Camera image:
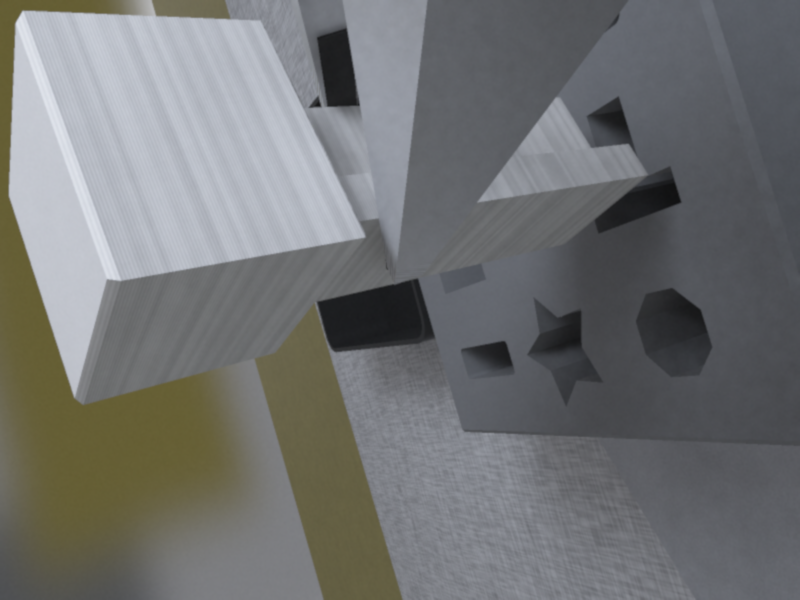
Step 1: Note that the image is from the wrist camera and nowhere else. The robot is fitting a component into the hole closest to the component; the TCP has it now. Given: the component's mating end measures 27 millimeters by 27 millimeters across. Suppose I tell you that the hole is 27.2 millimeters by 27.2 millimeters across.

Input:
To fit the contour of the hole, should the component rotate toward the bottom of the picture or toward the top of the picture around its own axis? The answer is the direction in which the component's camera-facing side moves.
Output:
Down
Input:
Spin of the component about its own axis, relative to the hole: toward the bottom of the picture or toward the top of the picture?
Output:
Up
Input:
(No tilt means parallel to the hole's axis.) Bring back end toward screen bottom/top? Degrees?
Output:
Toward screen bottom, 2°
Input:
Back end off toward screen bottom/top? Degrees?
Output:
Toward screen top, 2°
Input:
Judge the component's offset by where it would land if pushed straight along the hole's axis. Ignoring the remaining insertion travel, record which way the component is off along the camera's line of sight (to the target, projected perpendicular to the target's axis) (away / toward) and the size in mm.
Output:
Away, 2.0 mm
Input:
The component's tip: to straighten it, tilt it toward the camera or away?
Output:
Toward, by 11°.
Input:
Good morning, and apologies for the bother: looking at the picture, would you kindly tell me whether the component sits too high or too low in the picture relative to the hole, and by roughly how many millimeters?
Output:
Too high, by 2.2 mm
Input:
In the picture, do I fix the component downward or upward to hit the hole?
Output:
Fix it downward in the picture.
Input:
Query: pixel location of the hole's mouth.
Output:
[619, 162]
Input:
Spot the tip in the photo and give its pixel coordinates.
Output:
[575, 161]
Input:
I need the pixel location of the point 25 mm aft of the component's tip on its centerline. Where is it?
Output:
[497, 171]
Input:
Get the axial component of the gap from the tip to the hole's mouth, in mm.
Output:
10.7
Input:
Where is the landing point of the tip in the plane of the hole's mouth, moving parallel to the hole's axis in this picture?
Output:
[611, 154]
